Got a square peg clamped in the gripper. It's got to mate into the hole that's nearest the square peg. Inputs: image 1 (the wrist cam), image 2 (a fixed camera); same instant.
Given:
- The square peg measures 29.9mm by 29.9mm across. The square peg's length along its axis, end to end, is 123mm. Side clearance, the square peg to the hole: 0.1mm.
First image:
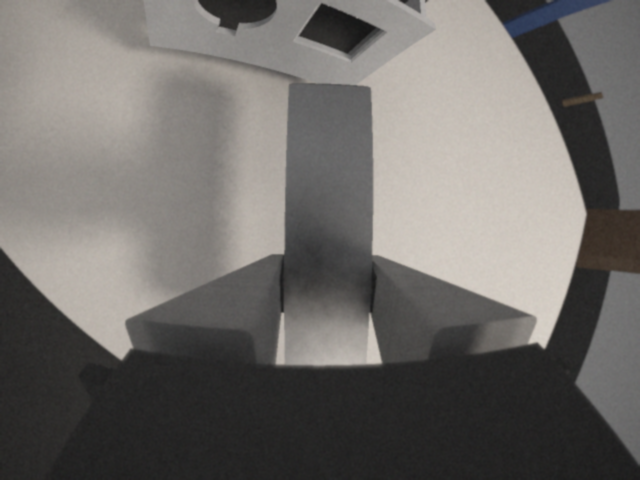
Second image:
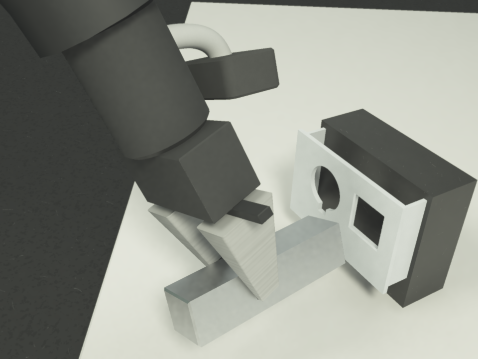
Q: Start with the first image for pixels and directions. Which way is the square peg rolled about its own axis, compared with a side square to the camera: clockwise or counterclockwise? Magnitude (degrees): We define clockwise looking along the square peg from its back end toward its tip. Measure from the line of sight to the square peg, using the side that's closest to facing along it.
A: Clockwise, 4°

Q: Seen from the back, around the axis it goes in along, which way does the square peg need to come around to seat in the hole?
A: Clockwise

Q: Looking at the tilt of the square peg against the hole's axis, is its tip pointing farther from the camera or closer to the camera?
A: Closer

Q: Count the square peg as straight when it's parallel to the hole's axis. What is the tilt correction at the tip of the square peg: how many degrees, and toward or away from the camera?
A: 3° away from the camera

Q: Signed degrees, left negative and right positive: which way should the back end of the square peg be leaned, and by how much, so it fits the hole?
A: -7°

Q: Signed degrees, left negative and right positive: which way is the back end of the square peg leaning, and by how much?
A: +7°

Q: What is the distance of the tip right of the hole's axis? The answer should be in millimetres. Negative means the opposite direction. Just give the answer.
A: -0.4

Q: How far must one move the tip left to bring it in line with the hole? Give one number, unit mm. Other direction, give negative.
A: -0.4

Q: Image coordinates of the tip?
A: [327, 98]

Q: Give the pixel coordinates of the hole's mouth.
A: [337, 35]

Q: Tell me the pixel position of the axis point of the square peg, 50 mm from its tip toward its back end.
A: [326, 219]

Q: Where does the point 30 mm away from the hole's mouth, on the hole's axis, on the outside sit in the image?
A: [330, 88]

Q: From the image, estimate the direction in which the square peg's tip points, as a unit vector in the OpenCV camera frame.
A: [0.02, -1.00, -0.05]

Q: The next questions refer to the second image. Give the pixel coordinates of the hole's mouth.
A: [365, 222]

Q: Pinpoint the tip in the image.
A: [327, 238]

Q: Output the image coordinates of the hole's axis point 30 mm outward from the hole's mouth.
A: [332, 234]

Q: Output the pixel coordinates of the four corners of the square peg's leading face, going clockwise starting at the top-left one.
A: [311, 216], [339, 223], [345, 260], [317, 251]

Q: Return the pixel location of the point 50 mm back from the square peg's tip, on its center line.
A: [273, 267]

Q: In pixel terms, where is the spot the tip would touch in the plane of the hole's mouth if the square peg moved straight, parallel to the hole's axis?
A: [365, 223]

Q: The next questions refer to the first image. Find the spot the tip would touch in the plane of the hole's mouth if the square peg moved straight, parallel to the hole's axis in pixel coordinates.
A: [336, 36]
